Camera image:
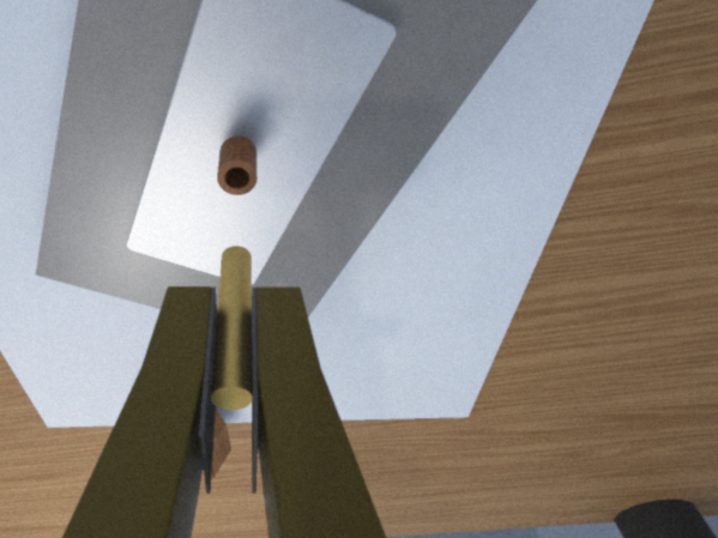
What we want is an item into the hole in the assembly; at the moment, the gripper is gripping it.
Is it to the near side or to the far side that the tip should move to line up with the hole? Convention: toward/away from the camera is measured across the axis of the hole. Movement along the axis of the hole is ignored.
far side
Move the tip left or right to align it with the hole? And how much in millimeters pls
0.6 mm left
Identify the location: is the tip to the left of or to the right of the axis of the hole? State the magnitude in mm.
0.6 mm right
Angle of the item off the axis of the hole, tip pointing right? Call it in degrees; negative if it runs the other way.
0.0
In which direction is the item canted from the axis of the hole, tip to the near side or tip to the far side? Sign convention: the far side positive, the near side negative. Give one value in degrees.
0.0
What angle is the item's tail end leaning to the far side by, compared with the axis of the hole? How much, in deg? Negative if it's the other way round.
0.0
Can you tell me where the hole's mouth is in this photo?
(237, 178)
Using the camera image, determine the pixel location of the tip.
(236, 257)
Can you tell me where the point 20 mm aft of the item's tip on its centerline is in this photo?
(234, 315)
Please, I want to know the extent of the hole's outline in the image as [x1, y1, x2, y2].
[224, 167, 249, 189]
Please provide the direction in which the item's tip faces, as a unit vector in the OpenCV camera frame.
[0.01, -0.65, 0.76]
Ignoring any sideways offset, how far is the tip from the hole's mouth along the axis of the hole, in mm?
40.1 mm
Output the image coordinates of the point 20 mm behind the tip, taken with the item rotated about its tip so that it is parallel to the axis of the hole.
(234, 315)
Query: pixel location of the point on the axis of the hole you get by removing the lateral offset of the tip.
(233, 259)
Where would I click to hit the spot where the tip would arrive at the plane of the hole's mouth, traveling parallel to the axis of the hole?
(239, 176)
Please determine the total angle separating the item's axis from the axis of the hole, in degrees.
0.0
